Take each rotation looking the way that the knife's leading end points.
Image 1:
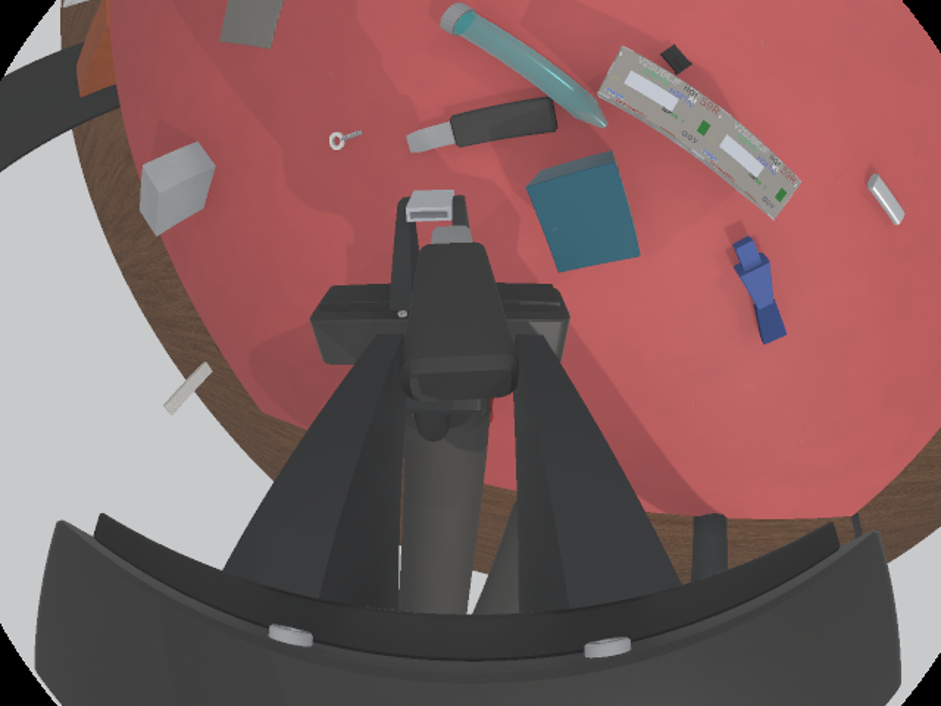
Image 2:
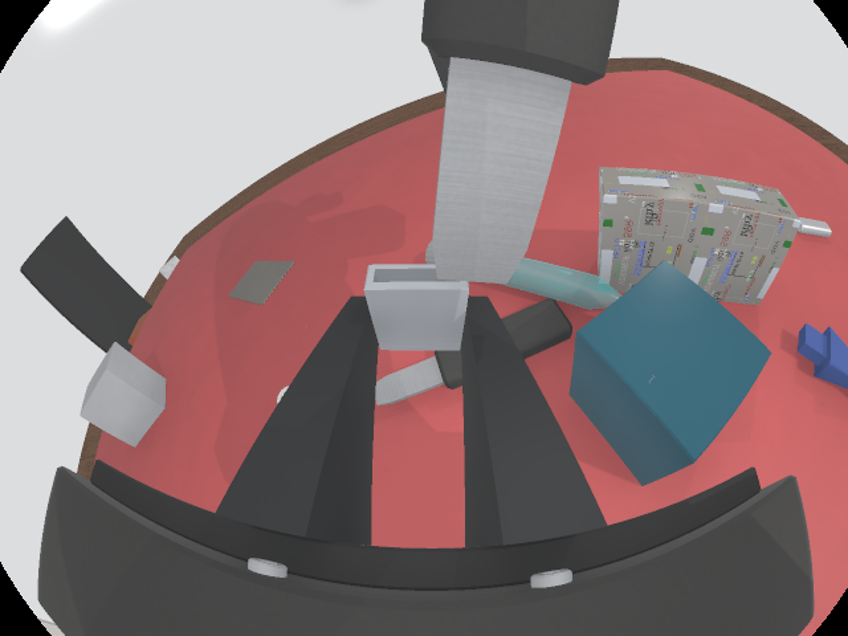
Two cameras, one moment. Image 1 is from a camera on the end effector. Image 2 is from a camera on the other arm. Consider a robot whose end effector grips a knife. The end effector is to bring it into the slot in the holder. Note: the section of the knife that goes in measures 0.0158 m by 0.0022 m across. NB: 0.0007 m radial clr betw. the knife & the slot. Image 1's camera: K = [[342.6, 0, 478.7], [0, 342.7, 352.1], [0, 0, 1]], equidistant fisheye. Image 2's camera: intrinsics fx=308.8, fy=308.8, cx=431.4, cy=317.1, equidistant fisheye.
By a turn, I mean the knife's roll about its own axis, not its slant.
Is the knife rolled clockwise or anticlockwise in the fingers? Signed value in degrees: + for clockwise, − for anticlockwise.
-0.3
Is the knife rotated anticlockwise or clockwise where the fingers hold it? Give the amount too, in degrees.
0.3° anticlockwise
